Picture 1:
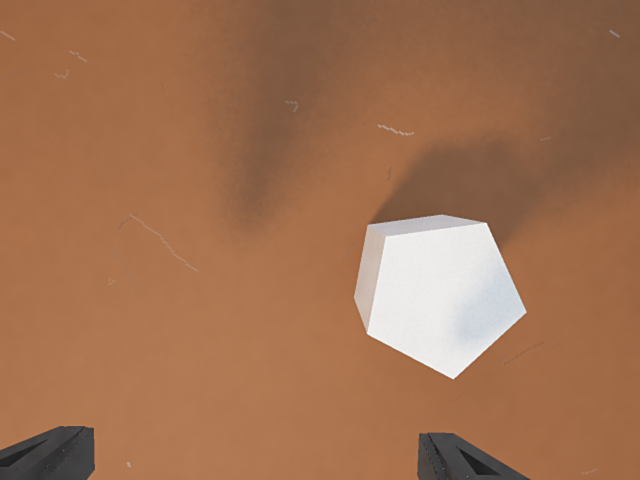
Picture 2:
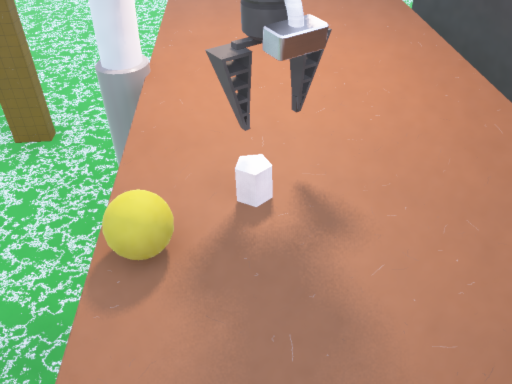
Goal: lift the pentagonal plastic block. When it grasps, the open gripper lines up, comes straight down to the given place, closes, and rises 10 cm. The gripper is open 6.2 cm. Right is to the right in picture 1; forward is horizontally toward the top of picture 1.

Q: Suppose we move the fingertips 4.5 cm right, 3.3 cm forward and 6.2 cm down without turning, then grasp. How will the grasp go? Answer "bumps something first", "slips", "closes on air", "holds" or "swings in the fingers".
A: holds
